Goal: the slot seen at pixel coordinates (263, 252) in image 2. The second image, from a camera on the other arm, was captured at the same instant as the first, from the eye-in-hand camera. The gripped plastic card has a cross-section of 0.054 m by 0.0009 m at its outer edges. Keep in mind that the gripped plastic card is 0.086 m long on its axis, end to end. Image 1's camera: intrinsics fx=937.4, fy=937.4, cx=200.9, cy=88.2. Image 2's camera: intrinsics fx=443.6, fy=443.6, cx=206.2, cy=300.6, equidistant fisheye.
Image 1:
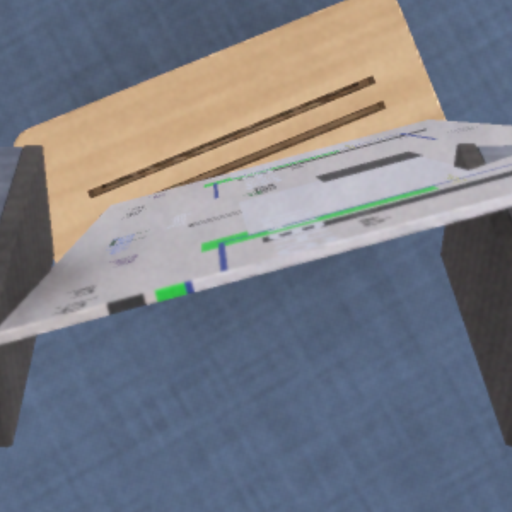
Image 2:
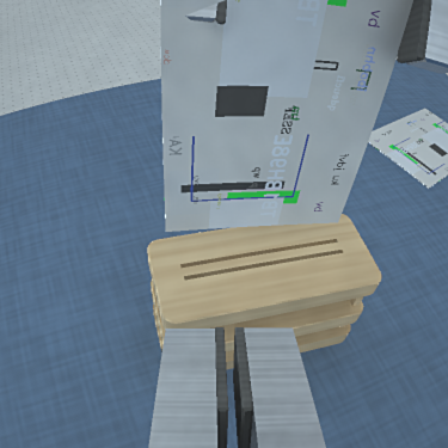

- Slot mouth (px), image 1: (241, 162)
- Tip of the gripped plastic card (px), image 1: (270, 164)
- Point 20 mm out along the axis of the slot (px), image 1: (246, 170)
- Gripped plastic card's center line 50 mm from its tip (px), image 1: (300, 195)
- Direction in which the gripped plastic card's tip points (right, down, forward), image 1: [0.01, 0.01, 1.00]
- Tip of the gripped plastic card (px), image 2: (255, 225)
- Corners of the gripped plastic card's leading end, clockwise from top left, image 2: (170, 229), (333, 221), (333, 223), (170, 232)
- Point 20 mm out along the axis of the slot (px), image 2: (273, 208)
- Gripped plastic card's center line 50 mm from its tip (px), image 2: (282, 78)
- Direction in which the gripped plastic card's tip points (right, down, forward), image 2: [-0.05, 0.55, 0.84]
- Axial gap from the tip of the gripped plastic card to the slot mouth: 12.2 mm
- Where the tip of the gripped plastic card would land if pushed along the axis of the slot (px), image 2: (250, 251)
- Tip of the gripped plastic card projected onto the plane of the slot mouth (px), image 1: (265, 160)

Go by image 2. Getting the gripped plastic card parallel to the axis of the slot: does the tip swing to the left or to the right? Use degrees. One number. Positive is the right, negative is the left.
0

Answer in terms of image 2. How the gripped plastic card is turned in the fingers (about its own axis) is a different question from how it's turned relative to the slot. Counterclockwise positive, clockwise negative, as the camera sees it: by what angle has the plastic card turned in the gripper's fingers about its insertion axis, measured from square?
15°

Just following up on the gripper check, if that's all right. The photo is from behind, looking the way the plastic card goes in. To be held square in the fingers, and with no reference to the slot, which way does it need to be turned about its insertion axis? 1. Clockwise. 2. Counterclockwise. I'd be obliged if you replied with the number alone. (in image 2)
1

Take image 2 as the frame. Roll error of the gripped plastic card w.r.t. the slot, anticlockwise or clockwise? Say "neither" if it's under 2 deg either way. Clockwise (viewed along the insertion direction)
Clockwise
